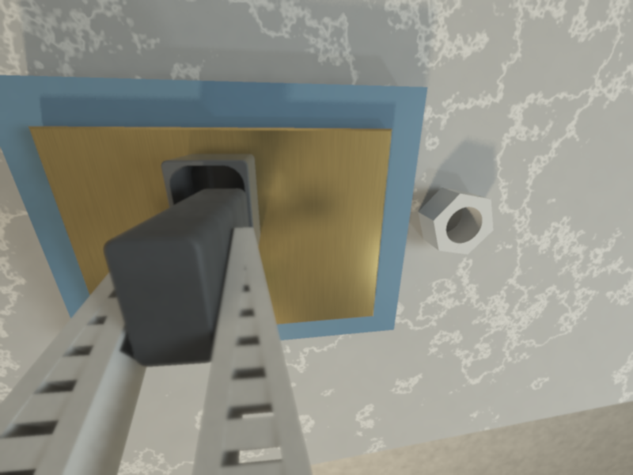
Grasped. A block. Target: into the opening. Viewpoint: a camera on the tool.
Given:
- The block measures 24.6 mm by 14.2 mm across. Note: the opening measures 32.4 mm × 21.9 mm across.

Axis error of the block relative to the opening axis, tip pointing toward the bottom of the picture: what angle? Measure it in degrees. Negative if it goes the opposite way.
2

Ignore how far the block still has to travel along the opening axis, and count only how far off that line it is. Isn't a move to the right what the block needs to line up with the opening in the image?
No

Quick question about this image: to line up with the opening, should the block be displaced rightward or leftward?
It should be displaced leftward.

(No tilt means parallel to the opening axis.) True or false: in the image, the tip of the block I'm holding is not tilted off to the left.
True

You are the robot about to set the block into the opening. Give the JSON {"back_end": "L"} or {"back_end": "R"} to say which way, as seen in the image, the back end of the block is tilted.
{"back_end": "L"}

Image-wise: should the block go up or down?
Up

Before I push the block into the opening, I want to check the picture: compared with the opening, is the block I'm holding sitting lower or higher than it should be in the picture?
lower

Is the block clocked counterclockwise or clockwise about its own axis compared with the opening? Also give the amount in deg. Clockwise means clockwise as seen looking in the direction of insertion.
0°

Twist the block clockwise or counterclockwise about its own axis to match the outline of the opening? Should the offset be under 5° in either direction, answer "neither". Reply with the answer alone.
neither

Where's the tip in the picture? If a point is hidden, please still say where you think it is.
(227, 226)

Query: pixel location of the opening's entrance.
(212, 217)

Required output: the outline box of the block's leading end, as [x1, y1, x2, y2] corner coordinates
[200, 189, 250, 260]

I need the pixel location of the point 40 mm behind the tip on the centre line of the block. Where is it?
(176, 292)

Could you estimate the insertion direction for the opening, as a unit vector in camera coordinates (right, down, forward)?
[-0.14, -0.36, 0.92]

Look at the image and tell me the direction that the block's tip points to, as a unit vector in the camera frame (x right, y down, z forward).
[-0.09, -0.34, 0.94]

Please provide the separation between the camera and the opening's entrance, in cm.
9.1 cm

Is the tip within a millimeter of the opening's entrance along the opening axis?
yes

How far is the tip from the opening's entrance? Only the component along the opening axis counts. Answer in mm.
1 mm

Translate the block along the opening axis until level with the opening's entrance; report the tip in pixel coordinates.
(227, 225)
